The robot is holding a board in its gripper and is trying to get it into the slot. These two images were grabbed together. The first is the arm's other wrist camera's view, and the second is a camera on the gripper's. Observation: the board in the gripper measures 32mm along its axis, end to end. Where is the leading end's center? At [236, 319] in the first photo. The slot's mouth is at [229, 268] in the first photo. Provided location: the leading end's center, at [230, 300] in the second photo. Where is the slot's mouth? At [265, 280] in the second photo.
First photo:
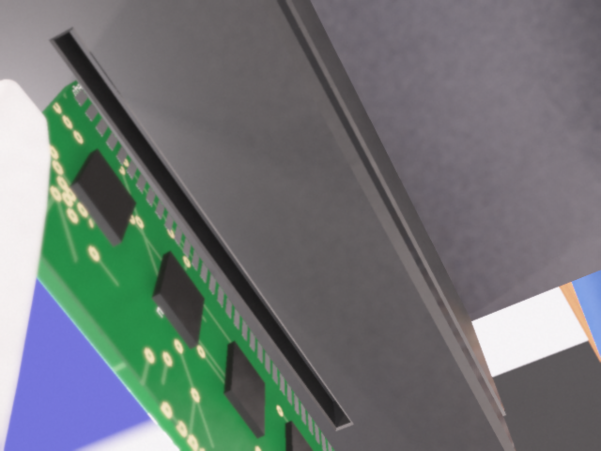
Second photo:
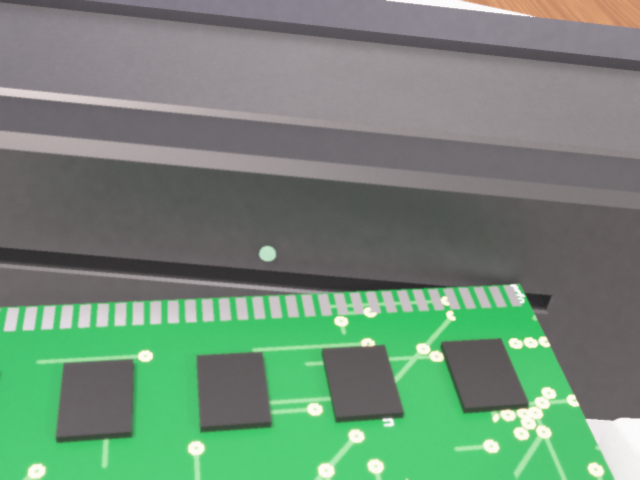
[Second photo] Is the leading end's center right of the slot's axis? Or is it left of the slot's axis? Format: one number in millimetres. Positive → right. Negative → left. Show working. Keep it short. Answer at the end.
Leading end at [230, 300], slot at [265, 280]
Gap along the axis ≈ 5.8 mm
Pushed straight in, it lands at [234, 270]
Its miss has a component of 31.3 px left
Scale that way ≈ 7.88 px/mm
Offset = 31.3 / 7.88 = 4.0 mm
Answer: -4.0

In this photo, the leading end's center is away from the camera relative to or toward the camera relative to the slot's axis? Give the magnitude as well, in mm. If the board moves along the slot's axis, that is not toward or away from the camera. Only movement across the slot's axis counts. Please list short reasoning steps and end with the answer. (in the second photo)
The second photo: leading end at [230, 300], slot at [265, 280]
The first photo: leading end at [236, 319], slot at [229, 268]
Let g be the gap along the axis, d the offset away from the second photo's camera, and s the offset to the right in the second photo
s ≈ -4.0 mm
In the second photo it looks 2.8 mm out along the axis: 0.64 g + 0.77 d + 0.02 s = 2.8
In the first photo it looks 6.7 mm out along the axis: 0.61 g - 0.39 d - 0.69 s = 6.7
Solving: g = 5.8 mm, d = -1.1 mm
Answer: Toward, 1.1 mm

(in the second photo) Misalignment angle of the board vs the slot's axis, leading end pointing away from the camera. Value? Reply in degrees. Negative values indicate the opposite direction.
-3

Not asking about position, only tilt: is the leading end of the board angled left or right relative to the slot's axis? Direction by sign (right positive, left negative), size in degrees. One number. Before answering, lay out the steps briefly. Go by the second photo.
Leading end at [230, 300]
20 mm back along its center line: [244, 437]
If it were straight, that would be at [214, 430]
The difference has a component of 30.9 px right
At about 9.84 px/mm, that's 30.9 / 9.84 = 3.1 mm
Its back end leans asin(3.1 / 20) = 9° that way, so its leading end points left
Answer: -9

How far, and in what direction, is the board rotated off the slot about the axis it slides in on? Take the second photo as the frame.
2 degrees counterclockwise

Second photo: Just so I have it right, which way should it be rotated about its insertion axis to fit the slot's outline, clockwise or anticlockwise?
Clockwise

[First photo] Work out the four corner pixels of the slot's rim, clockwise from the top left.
[56, 45], [75, 35], [349, 421], [335, 427]

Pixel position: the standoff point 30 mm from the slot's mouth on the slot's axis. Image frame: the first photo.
[226, 444]

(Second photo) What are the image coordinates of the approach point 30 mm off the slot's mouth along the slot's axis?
[249, 474]

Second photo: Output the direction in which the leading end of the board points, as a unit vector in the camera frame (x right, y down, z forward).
[-0.15, -0.65, 0.75]

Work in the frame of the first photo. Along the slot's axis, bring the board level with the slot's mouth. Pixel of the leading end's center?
[236, 291]

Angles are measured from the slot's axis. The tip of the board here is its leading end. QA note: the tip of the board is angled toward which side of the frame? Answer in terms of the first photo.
Right
